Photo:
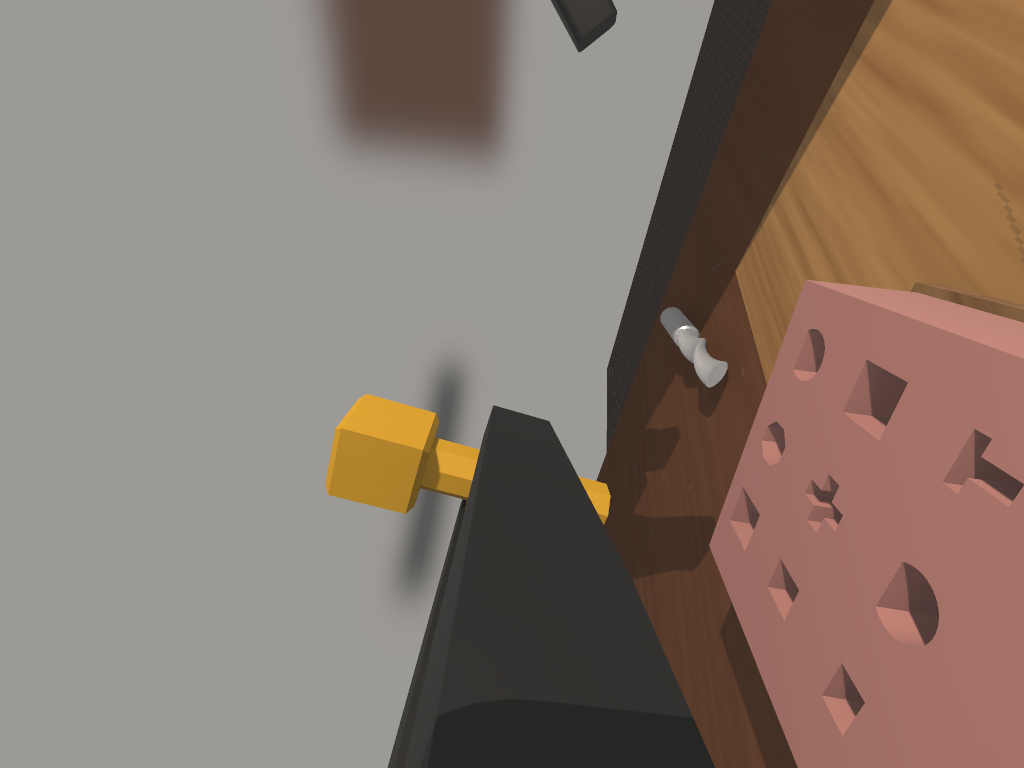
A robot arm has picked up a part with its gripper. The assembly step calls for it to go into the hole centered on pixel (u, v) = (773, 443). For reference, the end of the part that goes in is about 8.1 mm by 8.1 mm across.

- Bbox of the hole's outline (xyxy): [762, 422, 785, 465]
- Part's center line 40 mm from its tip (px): [371, 448]
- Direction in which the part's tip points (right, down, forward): [0.95, 0.28, 0.12]
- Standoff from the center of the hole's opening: 34.8 mm
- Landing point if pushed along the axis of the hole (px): [806, 540]
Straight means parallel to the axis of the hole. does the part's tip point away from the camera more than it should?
yes
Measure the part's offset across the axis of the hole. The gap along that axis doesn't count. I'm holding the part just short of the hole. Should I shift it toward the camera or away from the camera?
I should shift it away from the camera.
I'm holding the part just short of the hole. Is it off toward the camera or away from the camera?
It's off toward the camera.
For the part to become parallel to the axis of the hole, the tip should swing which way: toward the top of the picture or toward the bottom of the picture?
Up
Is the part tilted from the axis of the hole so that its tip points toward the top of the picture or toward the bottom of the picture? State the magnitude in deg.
Down, 7°
